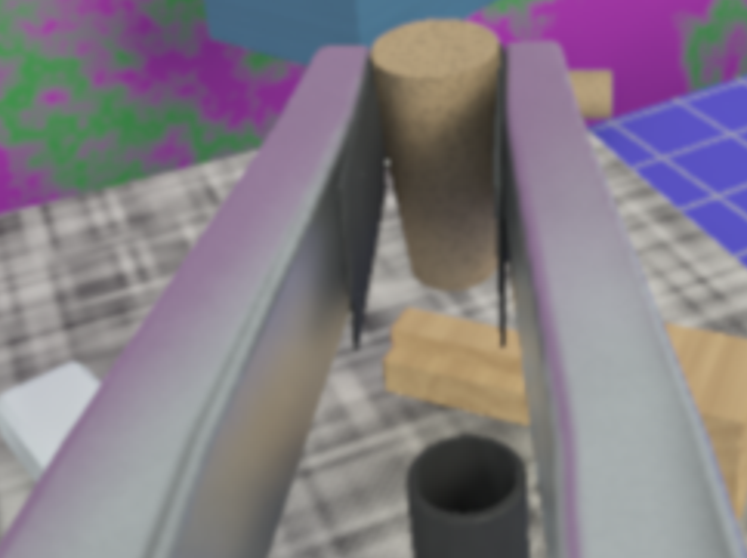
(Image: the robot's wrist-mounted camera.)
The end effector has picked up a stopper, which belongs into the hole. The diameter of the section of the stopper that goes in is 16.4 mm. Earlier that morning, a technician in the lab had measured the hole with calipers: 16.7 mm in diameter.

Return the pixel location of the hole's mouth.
[466, 475]

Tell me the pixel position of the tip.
[454, 264]

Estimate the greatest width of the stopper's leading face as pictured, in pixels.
86 px

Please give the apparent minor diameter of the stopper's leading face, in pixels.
51 px

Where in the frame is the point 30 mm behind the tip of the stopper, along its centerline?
[438, 88]

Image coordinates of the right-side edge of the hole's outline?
[517, 471]

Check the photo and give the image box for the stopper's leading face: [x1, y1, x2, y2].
[411, 239, 497, 291]

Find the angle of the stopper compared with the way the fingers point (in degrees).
88°

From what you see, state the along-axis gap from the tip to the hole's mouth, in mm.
39.9 mm

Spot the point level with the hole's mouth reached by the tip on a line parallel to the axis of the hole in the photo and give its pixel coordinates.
[467, 470]

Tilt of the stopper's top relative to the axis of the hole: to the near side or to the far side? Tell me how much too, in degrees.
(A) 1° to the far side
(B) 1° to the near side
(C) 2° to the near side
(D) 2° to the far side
C

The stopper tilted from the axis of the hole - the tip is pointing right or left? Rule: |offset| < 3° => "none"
none

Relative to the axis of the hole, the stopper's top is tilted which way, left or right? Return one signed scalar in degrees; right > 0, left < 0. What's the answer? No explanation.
-1

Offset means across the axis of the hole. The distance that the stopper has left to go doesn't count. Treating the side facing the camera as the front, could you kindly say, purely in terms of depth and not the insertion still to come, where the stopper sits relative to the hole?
Behind it

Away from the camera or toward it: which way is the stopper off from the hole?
away
